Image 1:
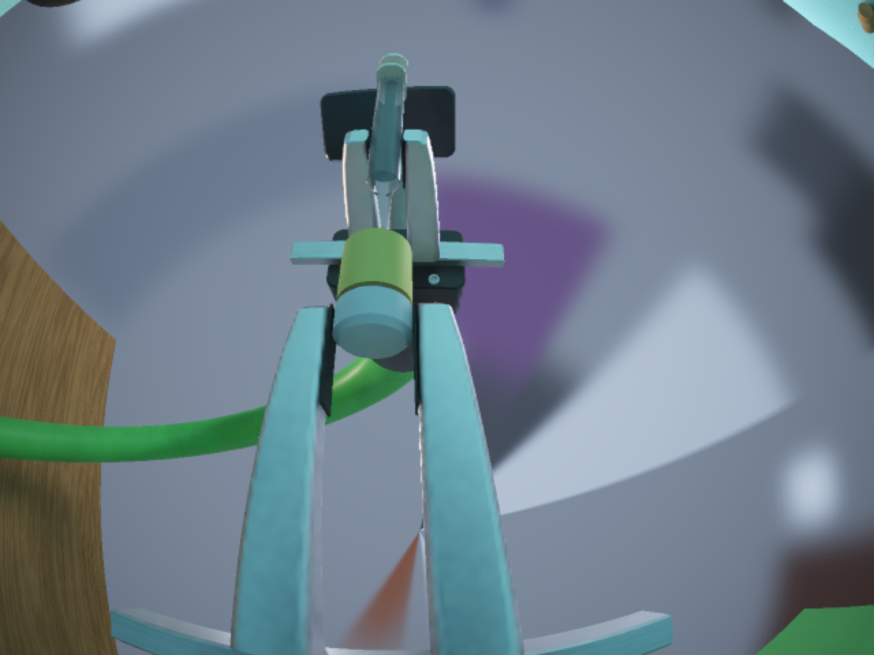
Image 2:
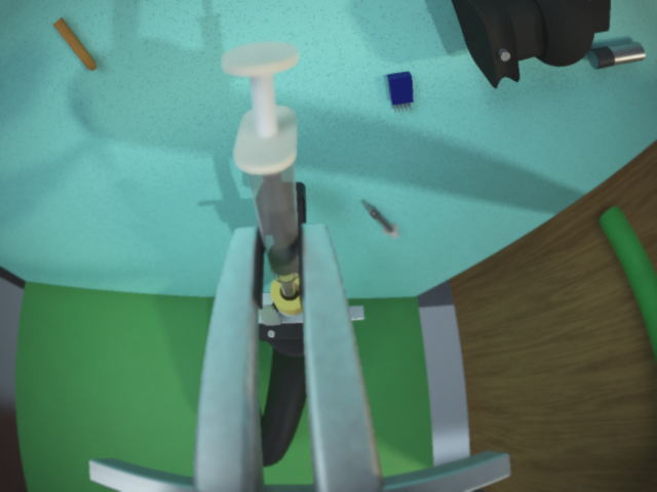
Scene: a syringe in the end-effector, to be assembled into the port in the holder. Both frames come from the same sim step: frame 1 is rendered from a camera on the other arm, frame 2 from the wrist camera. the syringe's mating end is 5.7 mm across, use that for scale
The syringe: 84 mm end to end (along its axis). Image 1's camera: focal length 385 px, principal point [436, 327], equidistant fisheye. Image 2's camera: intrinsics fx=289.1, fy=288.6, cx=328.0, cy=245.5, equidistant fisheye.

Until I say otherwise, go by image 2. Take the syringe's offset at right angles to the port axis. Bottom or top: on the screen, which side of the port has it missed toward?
bottom

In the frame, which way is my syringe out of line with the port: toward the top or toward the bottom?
bottom

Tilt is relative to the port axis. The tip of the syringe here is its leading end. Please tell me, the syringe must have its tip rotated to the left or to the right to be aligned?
To the left.

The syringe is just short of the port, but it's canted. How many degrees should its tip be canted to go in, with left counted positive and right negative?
+2°

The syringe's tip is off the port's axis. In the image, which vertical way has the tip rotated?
Down

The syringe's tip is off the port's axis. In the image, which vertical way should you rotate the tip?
Up
